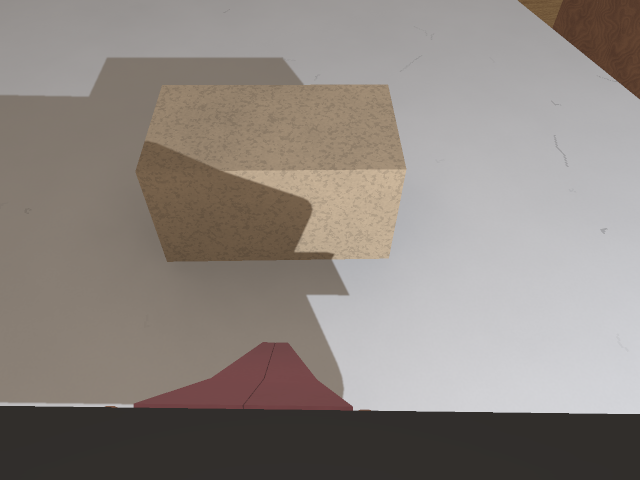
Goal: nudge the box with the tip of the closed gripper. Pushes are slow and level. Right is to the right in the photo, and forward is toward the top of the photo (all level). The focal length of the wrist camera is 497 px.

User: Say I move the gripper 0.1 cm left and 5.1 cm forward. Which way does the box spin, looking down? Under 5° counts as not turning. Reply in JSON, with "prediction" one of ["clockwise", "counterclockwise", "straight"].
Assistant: {"prediction": "straight"}
